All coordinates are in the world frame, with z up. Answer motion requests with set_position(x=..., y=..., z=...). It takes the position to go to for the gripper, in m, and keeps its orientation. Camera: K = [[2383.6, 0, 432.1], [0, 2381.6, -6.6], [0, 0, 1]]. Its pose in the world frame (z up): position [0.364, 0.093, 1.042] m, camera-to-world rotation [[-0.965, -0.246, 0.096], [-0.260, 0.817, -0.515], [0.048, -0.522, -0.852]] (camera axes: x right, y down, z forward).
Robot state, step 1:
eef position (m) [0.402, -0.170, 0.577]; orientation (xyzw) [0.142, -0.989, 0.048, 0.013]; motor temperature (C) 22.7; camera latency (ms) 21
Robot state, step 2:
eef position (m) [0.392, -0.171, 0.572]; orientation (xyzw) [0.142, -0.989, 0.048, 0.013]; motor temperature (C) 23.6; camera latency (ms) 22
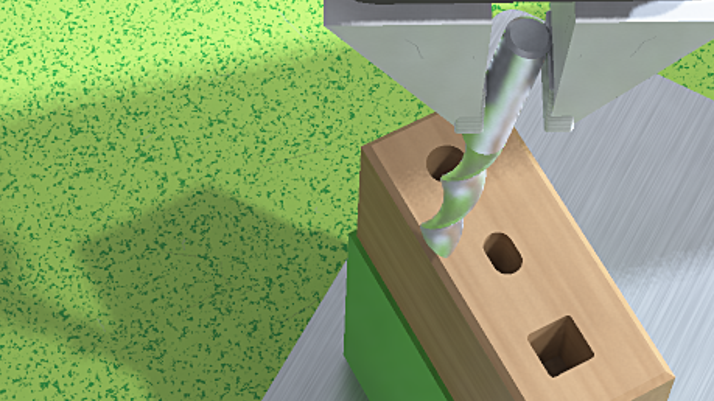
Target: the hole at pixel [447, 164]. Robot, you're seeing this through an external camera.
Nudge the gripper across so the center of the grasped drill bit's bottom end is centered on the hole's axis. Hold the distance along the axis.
set_position(x=0.395, y=-0.196, z=0.572)

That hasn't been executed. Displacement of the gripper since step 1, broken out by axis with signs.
[-0.010, -0.001, -0.005]

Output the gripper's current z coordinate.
0.572
